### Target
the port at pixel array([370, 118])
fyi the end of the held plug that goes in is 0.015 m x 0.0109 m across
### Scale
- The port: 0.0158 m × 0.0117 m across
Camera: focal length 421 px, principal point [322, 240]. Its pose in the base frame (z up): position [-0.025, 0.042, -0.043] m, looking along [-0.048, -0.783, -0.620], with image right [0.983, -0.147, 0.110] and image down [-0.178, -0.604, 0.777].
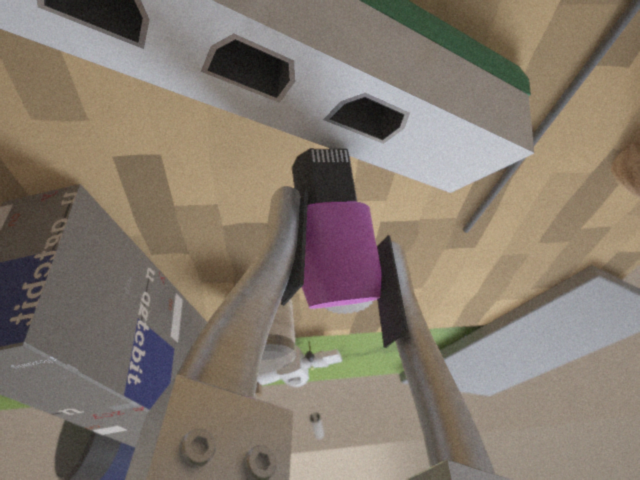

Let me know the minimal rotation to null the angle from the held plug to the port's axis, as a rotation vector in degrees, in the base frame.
[-6, -11, -5]

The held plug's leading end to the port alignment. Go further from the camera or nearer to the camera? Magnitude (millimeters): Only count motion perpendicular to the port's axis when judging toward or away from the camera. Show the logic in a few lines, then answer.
Tip at [322, 157], port at [370, 118]
Gap along the axis ≈ 1.9 mm
Pushed straight in, it lands at [323, 151]
Its miss has a component of 35.4 px further from the camera
Scale that way ≈ 2.22 px/mm
Offset = 35.4 / 2.22 = 15.9 mm
So: nearer, 15.9 mm

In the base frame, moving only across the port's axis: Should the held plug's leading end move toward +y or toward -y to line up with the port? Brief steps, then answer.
Move to the right ≈ 11.3 mm, along [0.97, -0.16, 0.19]
Move further from the camera ≈ -15.9 mm, along [-0.09, -0.94, -0.33]
y: 11.3 × -0.16 + -15.9 × -0.94 = 13.1 mm
So: +y

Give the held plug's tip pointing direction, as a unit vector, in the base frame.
[0.02, 0.41, -0.91]

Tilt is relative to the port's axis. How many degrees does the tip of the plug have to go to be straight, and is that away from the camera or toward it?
5°, away from the camera

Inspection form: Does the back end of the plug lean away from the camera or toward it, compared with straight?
The back end leans 5° away from the camera.

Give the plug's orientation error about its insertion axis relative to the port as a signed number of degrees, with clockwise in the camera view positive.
-12°

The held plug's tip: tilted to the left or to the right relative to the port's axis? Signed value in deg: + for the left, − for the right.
12

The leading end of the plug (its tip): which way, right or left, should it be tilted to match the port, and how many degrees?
Right, 12°

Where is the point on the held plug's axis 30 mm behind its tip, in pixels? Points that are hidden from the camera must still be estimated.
[339, 265]

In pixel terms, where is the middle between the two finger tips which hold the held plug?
[341, 223]

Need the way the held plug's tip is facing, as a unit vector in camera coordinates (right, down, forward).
[-0.14, -0.96, 0.24]

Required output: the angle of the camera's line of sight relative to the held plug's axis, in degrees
65°

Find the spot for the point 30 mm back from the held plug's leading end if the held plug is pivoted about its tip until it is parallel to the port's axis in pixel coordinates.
[313, 264]

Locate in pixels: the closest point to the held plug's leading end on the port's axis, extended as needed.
[369, 125]
